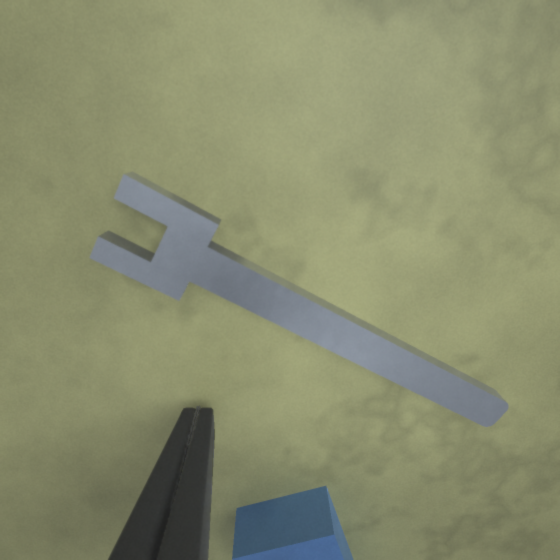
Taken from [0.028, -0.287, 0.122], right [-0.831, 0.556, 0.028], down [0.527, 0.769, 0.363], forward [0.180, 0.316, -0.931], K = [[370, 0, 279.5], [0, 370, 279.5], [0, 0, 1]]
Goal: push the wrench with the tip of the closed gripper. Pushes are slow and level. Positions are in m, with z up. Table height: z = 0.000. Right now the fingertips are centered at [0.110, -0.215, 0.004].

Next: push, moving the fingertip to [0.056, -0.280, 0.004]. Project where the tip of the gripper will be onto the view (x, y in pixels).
[207, 206]

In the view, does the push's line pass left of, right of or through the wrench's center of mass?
Left of it

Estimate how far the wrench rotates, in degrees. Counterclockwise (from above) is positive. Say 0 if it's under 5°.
-22
